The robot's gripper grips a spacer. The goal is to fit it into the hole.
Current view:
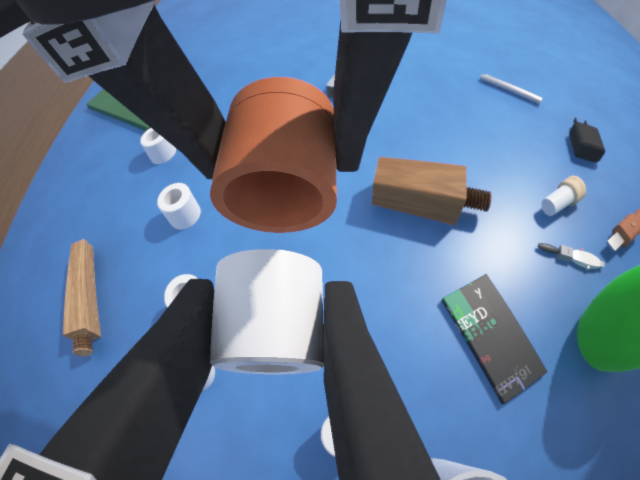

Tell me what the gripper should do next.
Tilt the spacer's tail end 2 degrees left, pivoting on its leading end. Shift the spacer 0.5 mm left and 2.7 mm towards the camera. Then push it straight in.
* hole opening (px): [272, 202]
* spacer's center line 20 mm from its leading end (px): [267, 348]
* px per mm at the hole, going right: 3.6
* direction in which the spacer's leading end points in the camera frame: [-0.03, -0.89, 0.46]
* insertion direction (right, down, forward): [0.01, -0.89, 0.46]
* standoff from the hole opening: 19.9 mm
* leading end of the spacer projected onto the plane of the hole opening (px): [274, 207]
